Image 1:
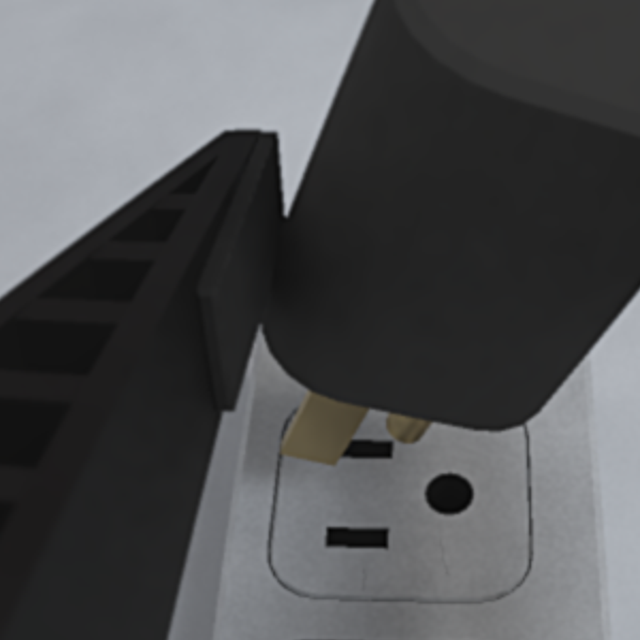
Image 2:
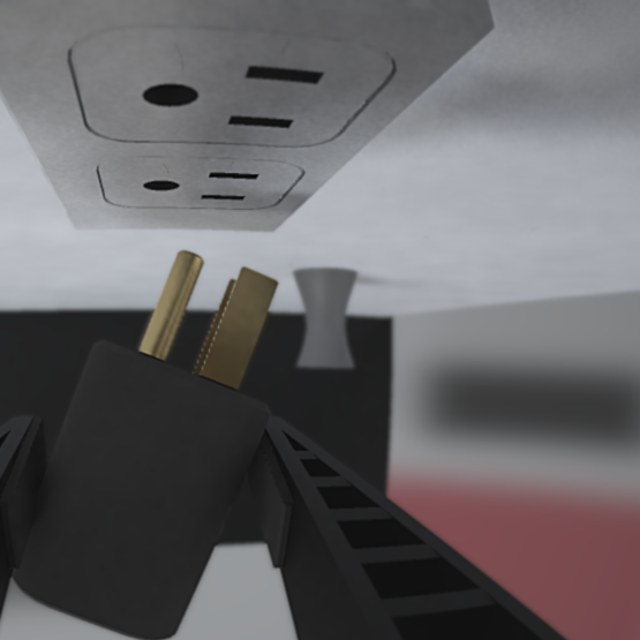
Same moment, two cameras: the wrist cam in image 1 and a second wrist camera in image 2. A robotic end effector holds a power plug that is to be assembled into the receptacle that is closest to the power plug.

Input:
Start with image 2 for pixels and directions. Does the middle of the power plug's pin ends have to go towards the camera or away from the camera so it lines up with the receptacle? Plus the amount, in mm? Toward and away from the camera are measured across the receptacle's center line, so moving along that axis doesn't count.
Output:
Towards, 3.2 mm

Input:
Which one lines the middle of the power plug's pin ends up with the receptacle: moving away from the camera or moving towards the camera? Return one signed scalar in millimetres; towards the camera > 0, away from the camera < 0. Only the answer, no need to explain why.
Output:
3.2

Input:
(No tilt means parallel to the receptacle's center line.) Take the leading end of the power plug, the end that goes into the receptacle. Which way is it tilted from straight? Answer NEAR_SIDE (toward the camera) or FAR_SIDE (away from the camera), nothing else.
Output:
FAR_SIDE

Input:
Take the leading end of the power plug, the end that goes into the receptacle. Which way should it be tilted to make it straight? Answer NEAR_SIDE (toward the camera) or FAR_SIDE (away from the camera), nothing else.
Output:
NEAR_SIDE

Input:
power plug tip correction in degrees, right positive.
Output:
-21
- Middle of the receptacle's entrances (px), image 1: (401, 493)
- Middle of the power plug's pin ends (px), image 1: (355, 417)
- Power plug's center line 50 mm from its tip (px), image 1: (531, 118)
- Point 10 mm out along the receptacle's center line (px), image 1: (397, 452)
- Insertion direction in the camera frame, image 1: [0.00, 0.74, 0.67]
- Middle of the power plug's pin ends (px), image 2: (224, 267)
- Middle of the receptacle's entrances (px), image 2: (197, 186)
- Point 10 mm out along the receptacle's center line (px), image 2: (197, 244)
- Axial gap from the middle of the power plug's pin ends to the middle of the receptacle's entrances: 13.3 mm
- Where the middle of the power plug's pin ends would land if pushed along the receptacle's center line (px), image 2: (223, 191)
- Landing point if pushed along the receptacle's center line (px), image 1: (364, 474)
